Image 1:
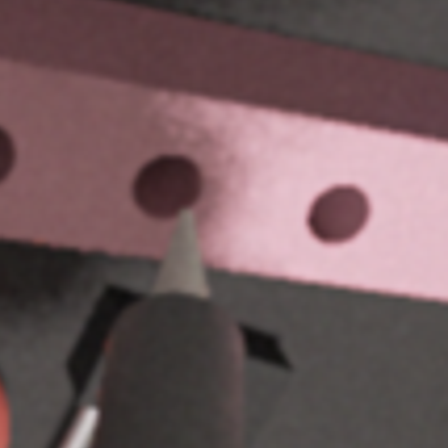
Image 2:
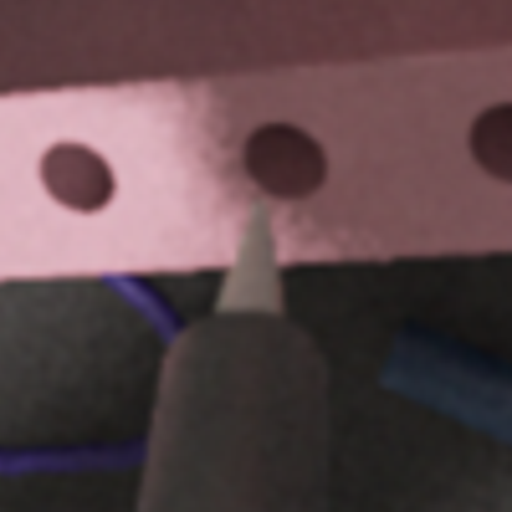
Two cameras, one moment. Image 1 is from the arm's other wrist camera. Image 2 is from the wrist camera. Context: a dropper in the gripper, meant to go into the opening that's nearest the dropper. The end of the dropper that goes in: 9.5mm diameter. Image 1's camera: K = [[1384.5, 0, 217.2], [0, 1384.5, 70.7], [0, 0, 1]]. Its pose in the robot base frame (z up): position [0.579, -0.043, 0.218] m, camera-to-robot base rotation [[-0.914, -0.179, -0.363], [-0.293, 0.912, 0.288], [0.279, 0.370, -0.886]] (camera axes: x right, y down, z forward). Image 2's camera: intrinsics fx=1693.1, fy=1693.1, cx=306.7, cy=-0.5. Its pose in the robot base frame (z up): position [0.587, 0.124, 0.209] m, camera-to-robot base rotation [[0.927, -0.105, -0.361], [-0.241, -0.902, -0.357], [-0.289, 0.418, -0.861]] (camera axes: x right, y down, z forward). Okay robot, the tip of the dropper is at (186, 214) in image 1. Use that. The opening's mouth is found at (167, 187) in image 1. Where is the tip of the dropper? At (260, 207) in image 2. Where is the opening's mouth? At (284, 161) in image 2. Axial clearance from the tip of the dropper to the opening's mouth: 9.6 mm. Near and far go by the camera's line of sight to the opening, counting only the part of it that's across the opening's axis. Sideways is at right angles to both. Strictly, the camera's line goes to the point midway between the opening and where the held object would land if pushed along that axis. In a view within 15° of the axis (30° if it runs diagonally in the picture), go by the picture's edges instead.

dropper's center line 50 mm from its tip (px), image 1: (170, 416)
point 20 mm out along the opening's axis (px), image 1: (204, 253)
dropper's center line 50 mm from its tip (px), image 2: (238, 462)
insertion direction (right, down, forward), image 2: [0.29, -0.42, 0.86]
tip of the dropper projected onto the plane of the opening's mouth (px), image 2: (284, 165)
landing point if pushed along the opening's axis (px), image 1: (169, 184)

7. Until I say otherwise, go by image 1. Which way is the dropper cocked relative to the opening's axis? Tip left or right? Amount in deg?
right, 14°

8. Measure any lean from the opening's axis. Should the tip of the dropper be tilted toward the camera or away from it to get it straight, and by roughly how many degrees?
Toward the camera, 10°

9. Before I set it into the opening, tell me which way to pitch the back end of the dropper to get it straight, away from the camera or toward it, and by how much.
Away from the camera by 10°
